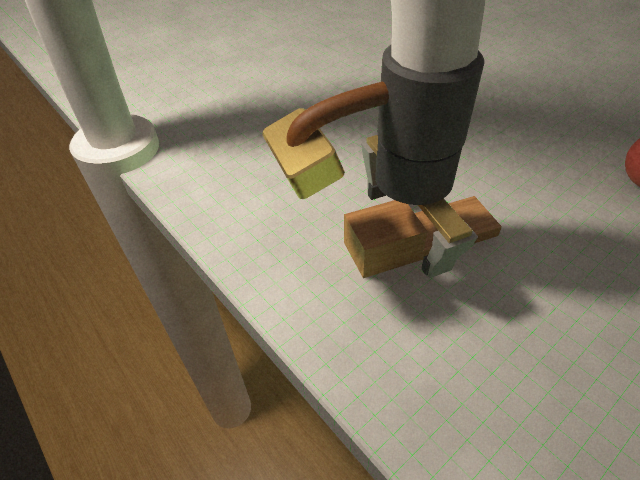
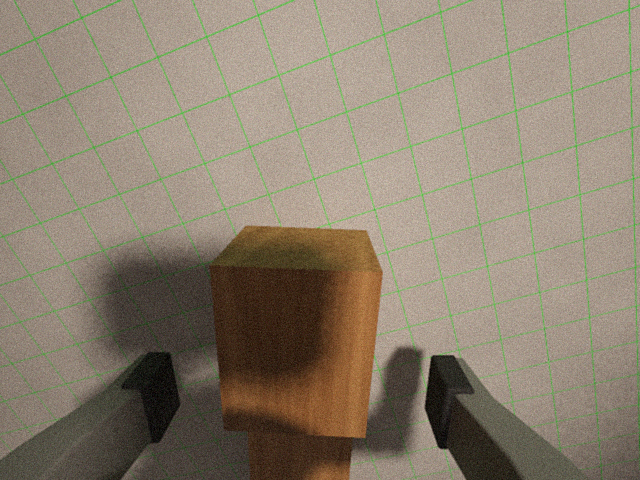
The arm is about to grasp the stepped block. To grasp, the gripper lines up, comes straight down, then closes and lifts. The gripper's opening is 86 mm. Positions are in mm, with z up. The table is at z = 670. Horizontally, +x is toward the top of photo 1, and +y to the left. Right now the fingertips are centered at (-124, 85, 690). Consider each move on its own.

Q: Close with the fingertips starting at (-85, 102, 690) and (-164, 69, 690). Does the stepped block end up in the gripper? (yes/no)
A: yes

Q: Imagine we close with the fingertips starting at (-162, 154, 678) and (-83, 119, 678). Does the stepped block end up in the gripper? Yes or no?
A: No

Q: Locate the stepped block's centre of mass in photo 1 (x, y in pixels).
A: (405, 233)

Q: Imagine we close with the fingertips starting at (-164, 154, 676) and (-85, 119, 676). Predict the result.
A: It slips out as the fingers close.

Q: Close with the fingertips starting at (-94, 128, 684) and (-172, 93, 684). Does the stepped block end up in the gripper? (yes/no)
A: yes

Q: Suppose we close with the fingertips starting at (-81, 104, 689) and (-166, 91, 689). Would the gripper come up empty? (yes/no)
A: no

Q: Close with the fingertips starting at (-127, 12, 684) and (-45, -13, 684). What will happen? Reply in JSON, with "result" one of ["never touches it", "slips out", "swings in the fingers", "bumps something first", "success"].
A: {"result": "never touches it"}

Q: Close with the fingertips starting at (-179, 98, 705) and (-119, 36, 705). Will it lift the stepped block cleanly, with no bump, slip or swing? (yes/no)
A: no

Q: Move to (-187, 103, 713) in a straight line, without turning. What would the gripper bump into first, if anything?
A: The stepped block

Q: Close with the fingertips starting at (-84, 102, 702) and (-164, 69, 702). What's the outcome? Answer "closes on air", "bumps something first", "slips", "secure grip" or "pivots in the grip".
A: secure grip

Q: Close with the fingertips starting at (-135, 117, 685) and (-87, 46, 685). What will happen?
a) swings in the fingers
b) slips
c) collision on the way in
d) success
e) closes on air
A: c

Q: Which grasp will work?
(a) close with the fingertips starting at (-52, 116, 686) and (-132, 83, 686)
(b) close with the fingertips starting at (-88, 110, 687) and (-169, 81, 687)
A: (b)

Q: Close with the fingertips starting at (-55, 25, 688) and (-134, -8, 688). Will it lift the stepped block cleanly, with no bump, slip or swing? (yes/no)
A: no
